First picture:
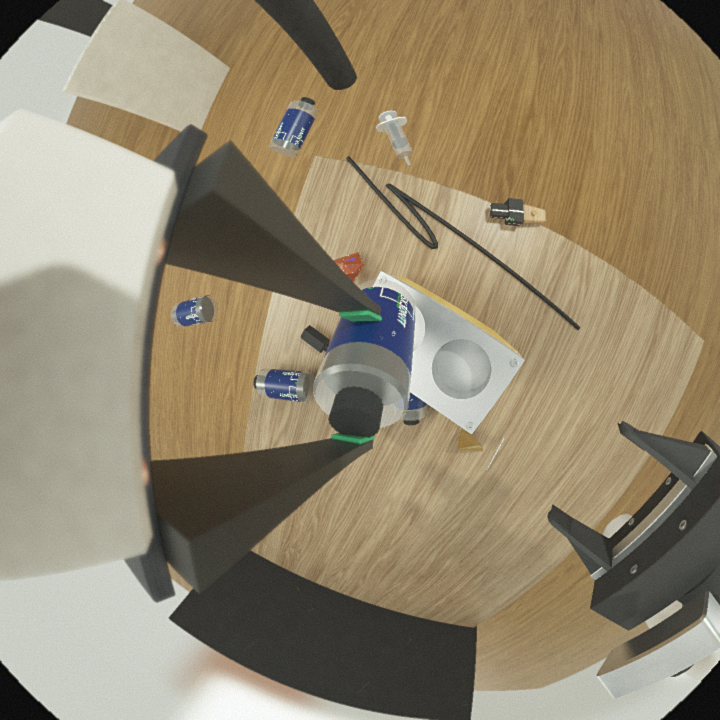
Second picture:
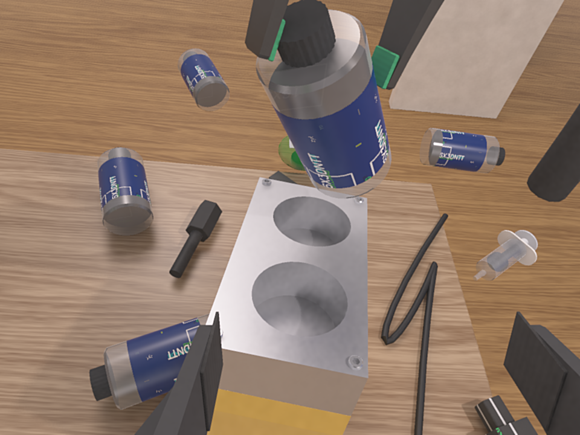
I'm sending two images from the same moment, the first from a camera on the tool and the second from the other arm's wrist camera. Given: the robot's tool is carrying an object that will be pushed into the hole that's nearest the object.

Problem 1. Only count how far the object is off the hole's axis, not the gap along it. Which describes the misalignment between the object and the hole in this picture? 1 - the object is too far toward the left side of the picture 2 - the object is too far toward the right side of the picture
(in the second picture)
2

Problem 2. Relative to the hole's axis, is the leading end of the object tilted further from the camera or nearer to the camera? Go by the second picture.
Further

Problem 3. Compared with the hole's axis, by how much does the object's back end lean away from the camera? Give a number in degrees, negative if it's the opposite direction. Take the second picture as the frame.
-28

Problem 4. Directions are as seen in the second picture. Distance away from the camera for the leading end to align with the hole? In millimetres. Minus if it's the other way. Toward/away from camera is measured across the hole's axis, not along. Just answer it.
-6.7

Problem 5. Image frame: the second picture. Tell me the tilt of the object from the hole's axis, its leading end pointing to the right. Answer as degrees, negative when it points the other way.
+20
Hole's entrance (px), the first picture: [396, 327]
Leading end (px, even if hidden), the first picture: [381, 308]
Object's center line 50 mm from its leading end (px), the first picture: [369, 358]
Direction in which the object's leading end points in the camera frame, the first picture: [0.18, -0.66, 0.72]
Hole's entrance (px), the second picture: [312, 219]
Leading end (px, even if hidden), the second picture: [349, 164]
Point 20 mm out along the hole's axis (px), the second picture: [318, 191]
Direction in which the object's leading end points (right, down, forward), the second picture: [0.31, 0.47, 0.83]
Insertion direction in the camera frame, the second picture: [-0.14, 0.78, 0.61]
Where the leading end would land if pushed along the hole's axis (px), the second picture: [335, 218]
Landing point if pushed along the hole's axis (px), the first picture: [398, 308]

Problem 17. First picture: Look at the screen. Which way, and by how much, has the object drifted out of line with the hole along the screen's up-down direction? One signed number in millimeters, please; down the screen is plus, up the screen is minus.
-14.5 mm
